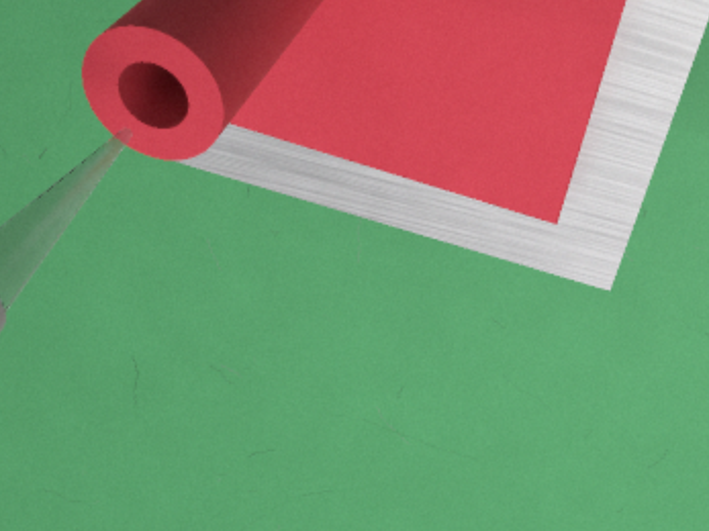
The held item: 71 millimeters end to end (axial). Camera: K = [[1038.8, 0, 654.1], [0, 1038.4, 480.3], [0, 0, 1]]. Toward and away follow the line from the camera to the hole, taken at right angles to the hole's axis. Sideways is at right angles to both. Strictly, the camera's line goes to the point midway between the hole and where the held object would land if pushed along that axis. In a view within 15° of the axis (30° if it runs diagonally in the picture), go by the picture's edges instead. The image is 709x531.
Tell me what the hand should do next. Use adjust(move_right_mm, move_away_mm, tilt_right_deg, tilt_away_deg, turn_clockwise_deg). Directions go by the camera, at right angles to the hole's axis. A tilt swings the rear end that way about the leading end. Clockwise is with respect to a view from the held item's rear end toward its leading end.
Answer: adjust(-0.6, -0.3, 0, 0, 0)

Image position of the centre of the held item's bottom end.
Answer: [127, 132]

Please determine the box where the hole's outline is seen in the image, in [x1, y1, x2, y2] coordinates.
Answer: [118, 61, 188, 128]

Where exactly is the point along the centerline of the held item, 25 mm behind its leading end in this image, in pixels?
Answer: [21, 243]

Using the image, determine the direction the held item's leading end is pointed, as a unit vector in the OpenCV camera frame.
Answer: [0.00, -0.66, 0.75]

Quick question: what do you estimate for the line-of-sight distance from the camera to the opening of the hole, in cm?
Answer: 14.0 cm

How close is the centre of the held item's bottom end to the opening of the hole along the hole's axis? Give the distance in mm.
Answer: 8.8 mm

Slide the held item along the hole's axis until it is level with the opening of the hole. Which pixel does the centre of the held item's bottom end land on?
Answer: [156, 101]
